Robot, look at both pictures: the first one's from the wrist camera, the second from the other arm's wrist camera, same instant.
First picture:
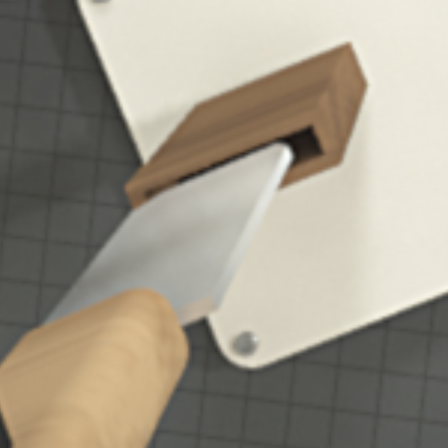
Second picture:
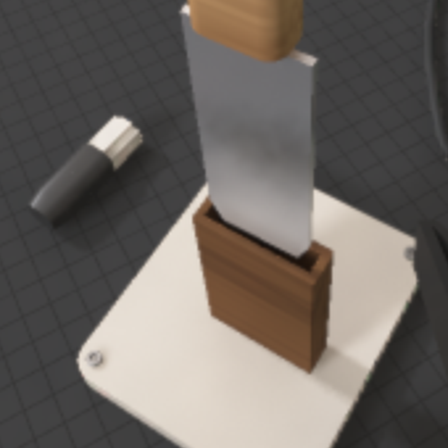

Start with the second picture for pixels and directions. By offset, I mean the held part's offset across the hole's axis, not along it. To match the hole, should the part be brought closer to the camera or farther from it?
Farther
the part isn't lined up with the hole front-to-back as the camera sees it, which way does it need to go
back, away from the camera
